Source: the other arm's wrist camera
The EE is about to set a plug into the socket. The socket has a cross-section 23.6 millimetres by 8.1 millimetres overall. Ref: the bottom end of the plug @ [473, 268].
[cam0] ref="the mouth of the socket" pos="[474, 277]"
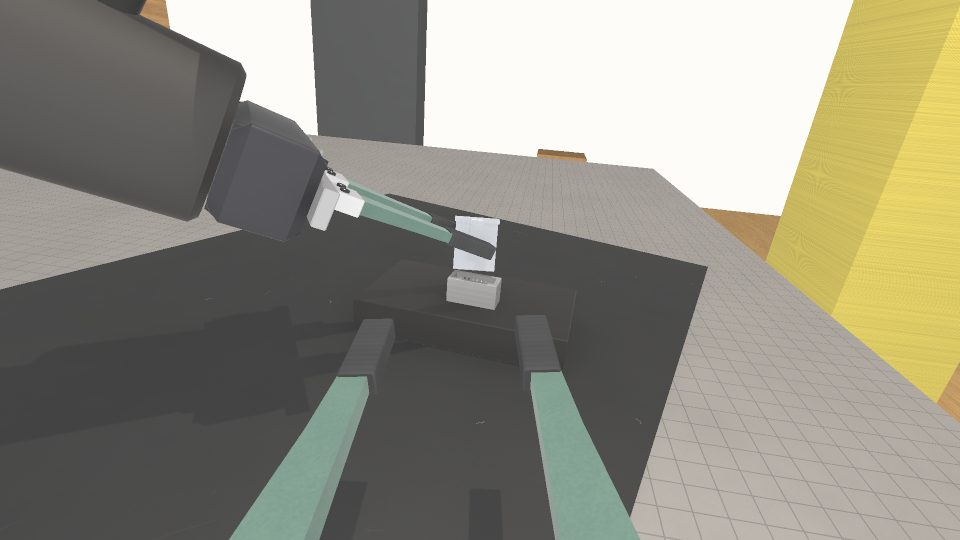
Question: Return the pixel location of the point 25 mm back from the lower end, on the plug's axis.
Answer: [476, 225]
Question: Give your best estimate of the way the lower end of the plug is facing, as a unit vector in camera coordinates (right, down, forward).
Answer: [-0.08, 0.97, 0.24]
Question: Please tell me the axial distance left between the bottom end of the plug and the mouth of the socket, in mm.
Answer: 4.5 mm
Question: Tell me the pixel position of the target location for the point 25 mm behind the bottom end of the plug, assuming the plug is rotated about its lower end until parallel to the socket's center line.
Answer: [476, 226]
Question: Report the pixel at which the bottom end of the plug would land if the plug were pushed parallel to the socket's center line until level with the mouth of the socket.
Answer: [473, 276]
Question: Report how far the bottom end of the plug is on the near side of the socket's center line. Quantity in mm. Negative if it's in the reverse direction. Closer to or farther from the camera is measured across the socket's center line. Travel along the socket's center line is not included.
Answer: -1.9
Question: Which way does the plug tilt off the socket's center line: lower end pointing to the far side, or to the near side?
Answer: near side
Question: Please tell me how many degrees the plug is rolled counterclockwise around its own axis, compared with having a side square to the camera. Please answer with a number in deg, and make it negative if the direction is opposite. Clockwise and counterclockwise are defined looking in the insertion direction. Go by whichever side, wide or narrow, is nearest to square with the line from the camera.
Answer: 1
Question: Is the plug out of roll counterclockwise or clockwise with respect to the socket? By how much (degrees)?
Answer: counterclockwise, 15°
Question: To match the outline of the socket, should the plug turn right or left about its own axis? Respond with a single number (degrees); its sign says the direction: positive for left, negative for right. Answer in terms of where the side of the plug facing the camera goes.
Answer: 15
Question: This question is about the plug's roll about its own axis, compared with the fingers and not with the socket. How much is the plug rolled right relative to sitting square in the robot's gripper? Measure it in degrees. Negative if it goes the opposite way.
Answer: -26
